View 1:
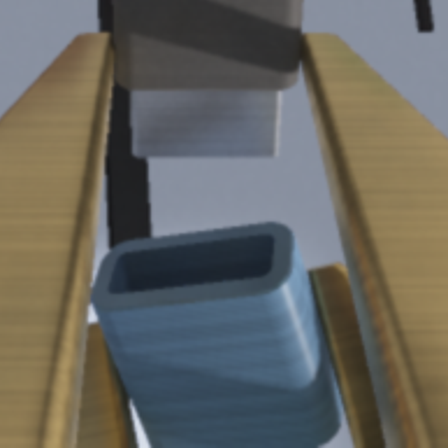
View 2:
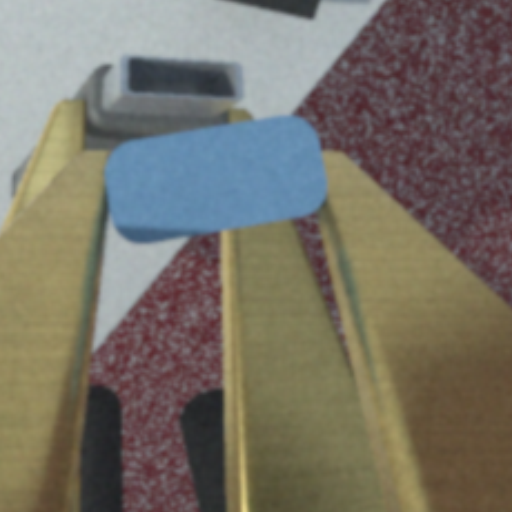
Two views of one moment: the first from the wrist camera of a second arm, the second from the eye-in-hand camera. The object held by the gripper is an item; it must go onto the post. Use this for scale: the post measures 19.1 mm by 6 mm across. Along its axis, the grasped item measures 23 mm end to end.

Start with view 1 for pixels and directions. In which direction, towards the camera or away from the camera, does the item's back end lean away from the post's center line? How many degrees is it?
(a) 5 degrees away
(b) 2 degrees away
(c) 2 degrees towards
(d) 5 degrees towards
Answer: d
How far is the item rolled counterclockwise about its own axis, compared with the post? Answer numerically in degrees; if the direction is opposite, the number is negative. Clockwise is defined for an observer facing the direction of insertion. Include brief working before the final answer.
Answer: Across its leading end, its midline runs from (94, 276) to (293, 251)
Matched to the post, that would run from (91, 288) to (292, 239)
So it's rolled about 9° counterclockwise
=> 9
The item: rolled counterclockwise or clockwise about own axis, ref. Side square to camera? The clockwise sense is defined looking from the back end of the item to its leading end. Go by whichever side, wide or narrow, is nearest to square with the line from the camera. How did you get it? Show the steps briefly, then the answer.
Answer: Across its leading end, its midline runs from (94, 276) to (293, 251)
Square to the camera, that would run from (91, 305) to (287, 223)
So it's rolled about 23° counterclockwise
=> Counterclockwise
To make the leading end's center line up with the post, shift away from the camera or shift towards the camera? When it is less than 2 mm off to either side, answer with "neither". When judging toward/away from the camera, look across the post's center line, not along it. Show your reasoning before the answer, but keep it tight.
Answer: View 1: leading end at (190, 264), post at (204, 141)
View 2: leading end at (209, 189), post at (183, 77)
Let g be the gap along the axis, d the offset away from view 1's camera, and s the offset to the right in view 1
s ≈ -1.5 mm
In view 1 it looks 13.8 mm out along the axis: 0.78 g - 0.63 d = 13.8
In view 2 it looks -7.5 mm out along the axis: 0.4 g + 0.59 d - 0.7 s = -7.5
Solving: g = 3.9 mm, d = -17.1 mm
=> Away
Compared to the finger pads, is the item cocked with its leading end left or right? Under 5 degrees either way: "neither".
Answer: neither
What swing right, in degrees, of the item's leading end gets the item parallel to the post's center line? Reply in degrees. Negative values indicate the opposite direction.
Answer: 17
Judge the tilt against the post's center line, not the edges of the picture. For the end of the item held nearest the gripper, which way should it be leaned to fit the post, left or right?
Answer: left
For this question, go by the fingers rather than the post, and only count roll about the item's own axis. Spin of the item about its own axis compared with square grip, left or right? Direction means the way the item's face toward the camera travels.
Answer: Left
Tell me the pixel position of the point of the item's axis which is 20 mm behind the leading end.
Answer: (237, 392)
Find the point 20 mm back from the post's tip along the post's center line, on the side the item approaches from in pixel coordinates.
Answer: (202, 256)
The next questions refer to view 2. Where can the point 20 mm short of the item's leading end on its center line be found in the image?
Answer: (215, 180)
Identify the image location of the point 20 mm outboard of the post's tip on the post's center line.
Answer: (229, 36)
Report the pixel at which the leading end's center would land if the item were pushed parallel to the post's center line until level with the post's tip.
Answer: (199, 193)
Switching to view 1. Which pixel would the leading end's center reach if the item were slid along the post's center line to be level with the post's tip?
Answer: (191, 238)
